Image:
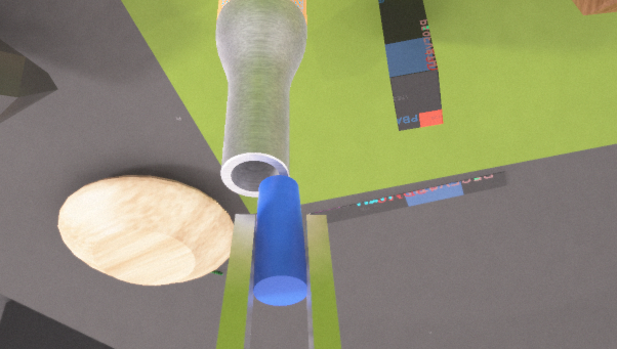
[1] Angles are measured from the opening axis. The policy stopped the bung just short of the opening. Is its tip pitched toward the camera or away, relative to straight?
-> Its tip is pitched away from the camera.
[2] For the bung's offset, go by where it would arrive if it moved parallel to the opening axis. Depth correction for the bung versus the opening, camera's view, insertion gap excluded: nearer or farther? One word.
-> nearer
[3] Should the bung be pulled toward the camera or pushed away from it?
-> pulled
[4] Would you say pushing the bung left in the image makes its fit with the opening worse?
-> No
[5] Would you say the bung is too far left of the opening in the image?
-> No
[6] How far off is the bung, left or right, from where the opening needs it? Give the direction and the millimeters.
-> 7 mm right
